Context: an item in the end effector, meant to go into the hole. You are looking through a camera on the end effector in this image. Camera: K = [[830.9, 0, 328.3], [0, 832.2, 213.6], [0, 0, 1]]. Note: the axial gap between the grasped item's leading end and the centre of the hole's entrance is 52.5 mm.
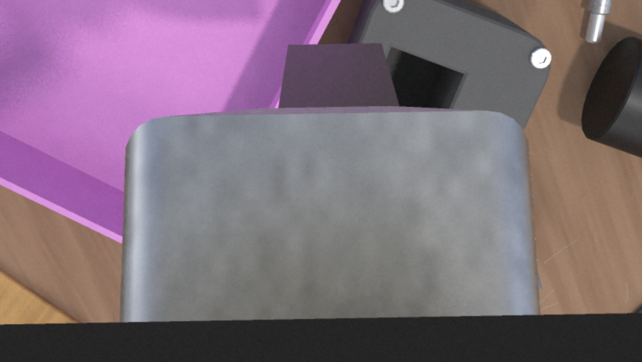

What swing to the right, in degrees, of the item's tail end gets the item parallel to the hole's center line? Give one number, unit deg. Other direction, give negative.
-0.7

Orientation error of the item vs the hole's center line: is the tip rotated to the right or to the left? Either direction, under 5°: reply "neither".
neither

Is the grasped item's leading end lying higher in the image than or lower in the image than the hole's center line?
higher

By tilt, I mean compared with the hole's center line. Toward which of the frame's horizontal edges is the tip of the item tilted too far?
Toward the top edge

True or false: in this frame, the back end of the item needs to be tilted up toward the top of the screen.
True

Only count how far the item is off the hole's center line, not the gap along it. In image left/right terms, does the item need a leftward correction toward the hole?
No

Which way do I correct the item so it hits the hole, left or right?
right

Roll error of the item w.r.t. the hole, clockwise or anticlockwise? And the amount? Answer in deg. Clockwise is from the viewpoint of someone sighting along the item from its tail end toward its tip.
21.1° anticlockwise

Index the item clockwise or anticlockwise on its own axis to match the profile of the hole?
clockwise

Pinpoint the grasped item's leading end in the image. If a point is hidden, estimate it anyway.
[335, 88]

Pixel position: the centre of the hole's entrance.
[413, 97]

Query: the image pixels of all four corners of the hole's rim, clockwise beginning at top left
[391, 47], [464, 74], [434, 145], [362, 120]

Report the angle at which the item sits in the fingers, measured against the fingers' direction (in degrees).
0.0

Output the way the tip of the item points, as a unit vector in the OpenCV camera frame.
[-0.01, -0.42, 0.91]

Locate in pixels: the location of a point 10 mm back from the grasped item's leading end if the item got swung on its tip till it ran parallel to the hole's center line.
[335, 97]

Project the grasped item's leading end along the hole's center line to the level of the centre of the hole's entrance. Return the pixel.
[334, 53]
